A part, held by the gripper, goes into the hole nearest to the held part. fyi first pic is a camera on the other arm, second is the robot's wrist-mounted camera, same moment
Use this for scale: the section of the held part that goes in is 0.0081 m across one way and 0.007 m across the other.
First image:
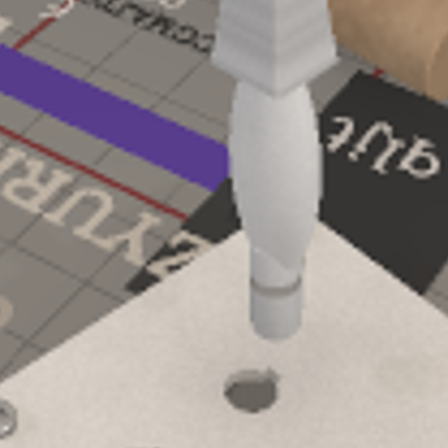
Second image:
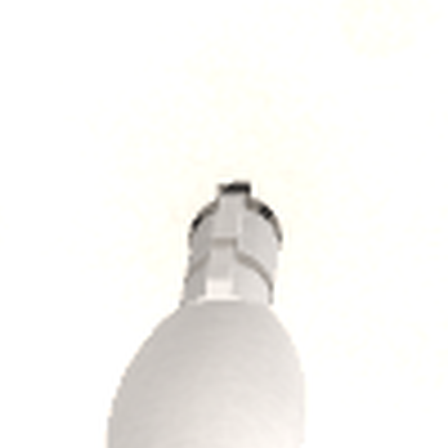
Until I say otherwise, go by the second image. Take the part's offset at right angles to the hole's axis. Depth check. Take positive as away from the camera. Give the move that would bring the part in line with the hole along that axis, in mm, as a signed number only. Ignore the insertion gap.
+4.0
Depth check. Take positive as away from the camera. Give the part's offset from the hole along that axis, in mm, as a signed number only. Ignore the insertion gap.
-4.0
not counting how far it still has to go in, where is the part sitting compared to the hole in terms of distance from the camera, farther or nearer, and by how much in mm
nearer, 4.0 mm
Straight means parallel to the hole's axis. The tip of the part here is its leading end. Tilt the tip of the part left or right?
Left
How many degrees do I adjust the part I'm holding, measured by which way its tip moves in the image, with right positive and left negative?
-5°
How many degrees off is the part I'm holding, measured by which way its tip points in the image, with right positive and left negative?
5°
